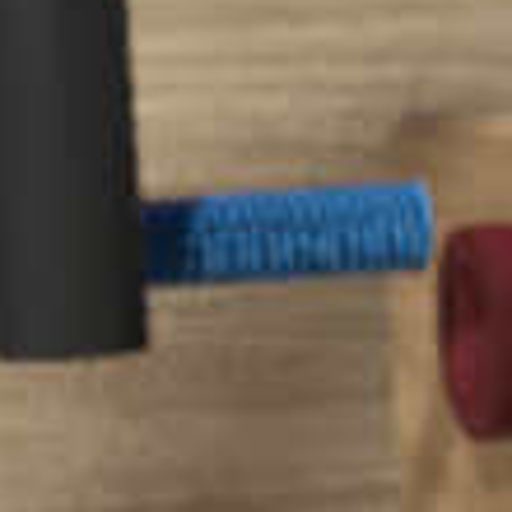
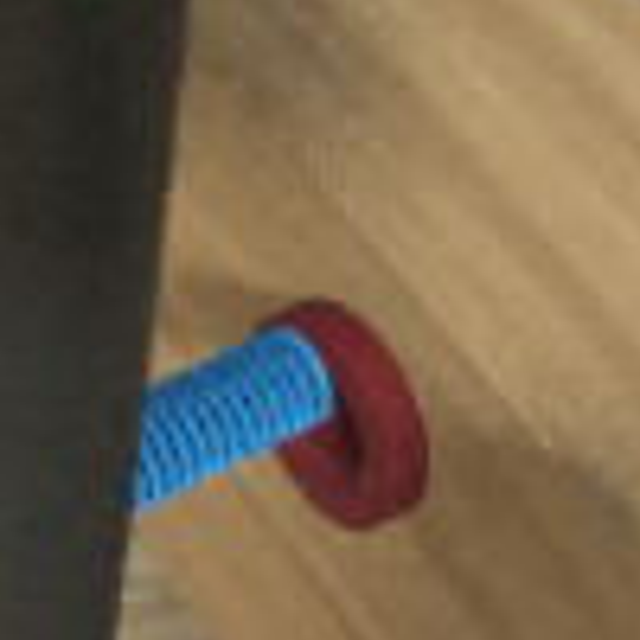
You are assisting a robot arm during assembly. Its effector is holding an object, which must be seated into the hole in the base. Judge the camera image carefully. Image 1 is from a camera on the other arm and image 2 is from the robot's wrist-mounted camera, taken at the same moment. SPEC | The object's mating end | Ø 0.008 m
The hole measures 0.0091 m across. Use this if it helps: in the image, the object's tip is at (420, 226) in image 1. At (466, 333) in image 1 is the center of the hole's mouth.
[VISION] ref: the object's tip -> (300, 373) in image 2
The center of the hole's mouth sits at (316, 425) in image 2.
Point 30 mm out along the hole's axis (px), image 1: (102, 366)
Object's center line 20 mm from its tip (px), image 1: (177, 242)
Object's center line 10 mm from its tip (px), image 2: (185, 428)
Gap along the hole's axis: 4 mm
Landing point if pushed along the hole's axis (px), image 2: (339, 354)
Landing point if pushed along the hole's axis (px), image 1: (462, 223)
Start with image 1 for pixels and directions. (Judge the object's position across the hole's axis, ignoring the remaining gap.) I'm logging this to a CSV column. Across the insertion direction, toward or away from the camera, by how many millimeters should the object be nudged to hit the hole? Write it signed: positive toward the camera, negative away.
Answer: -1
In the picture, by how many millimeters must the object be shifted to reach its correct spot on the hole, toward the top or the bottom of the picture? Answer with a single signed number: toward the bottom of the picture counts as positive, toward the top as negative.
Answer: +9 mm
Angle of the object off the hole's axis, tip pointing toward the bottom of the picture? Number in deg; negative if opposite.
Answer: 0.0
